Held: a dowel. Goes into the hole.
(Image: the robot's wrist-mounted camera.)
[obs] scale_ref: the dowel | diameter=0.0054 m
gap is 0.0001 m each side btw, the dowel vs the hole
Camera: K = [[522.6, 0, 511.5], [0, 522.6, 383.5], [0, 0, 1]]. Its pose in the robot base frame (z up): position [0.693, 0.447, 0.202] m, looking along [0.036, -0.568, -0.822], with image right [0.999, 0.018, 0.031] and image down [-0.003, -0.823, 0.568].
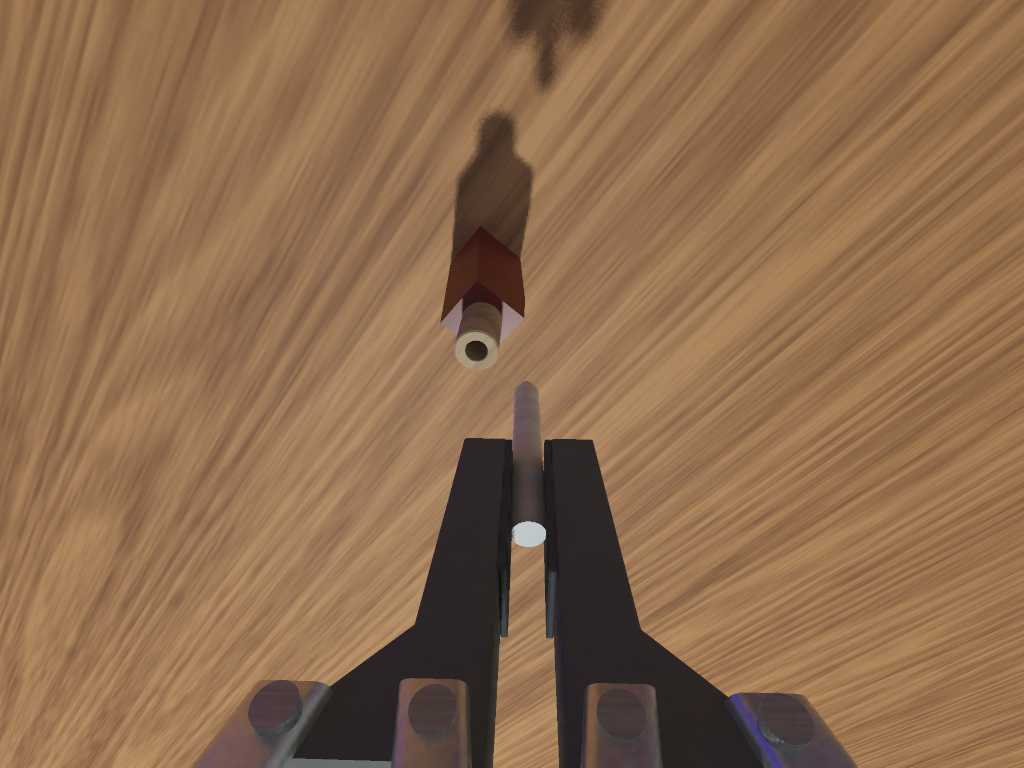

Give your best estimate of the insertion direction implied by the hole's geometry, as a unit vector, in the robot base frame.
[0.06, -0.05, -1.00]
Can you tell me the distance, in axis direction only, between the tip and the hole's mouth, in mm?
15.8 mm
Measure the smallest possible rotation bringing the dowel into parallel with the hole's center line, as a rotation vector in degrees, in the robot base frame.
[1, -1, 0]
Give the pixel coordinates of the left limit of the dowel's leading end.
[520, 385]
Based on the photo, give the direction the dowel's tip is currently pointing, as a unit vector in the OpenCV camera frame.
[0.02, -0.52, 0.86]
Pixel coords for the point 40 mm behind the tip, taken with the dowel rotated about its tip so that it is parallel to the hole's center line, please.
[524, 522]
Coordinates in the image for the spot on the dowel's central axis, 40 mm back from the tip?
[528, 520]
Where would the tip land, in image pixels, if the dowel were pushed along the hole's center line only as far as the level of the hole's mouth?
[527, 352]
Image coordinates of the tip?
[526, 386]
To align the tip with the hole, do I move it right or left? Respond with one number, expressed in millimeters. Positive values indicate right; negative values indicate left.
-12.4
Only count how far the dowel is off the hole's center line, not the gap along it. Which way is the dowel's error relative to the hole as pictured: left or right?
Right
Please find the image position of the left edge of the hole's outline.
[465, 349]
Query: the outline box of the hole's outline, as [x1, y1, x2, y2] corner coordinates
[464, 340, 487, 360]
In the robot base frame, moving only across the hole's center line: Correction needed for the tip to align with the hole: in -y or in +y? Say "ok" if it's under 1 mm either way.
ok
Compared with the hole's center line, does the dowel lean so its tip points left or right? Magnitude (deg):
Left, 0.8°
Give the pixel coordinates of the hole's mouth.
[476, 351]
